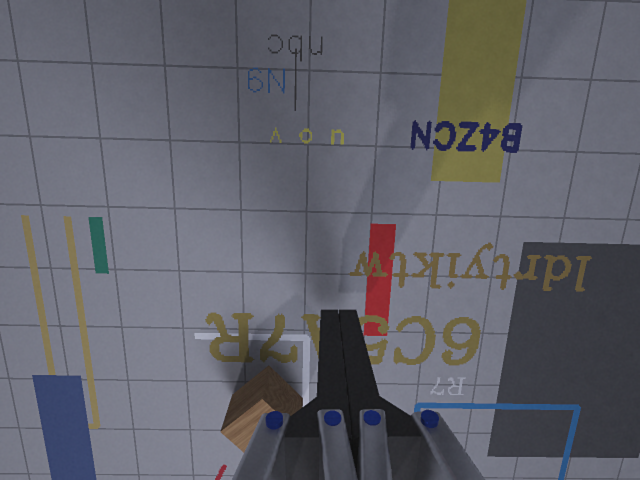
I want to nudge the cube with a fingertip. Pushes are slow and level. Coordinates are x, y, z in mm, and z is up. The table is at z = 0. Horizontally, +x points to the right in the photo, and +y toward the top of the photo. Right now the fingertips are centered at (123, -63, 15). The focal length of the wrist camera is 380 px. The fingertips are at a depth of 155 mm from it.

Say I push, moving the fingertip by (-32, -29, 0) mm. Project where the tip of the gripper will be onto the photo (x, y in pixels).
(262, 393)

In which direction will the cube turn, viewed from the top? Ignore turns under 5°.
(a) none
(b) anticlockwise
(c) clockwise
b

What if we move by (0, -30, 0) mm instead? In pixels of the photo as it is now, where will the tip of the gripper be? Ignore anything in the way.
(337, 394)

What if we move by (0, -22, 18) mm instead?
(340, 407)
